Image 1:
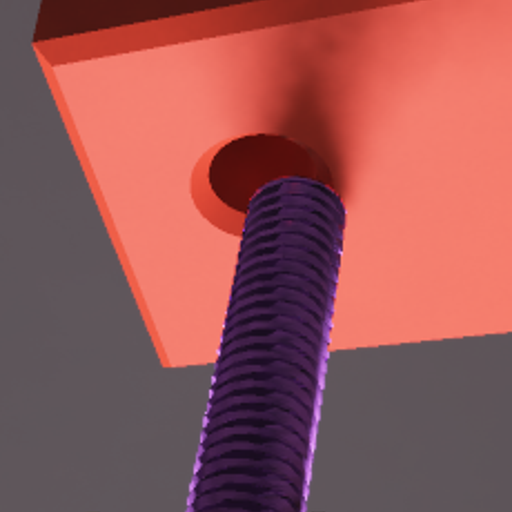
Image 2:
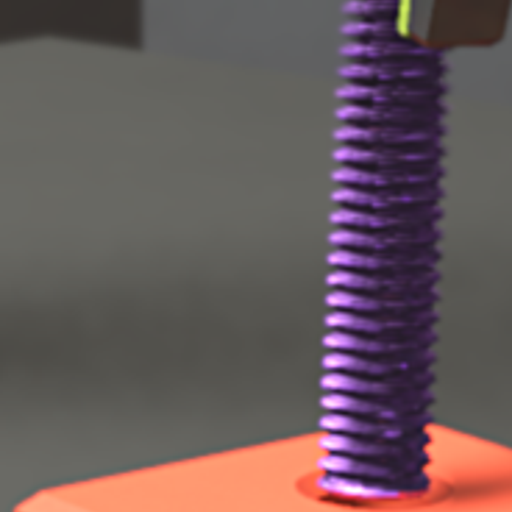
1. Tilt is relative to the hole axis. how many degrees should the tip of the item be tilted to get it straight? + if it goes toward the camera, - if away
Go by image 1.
+3°
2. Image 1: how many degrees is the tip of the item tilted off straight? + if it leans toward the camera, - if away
-3°
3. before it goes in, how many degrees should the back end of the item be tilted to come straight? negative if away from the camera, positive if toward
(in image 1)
-3°
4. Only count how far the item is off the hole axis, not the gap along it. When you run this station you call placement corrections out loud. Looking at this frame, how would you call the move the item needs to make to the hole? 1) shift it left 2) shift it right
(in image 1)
1
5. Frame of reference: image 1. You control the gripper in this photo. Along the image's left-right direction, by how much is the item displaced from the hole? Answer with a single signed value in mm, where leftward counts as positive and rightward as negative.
-4.4 mm
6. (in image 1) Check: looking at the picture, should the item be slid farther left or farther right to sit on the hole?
Farther left
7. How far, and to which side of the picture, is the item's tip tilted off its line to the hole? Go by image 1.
4° to the right
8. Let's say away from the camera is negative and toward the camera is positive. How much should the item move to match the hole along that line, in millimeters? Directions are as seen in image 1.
+2.3 mm
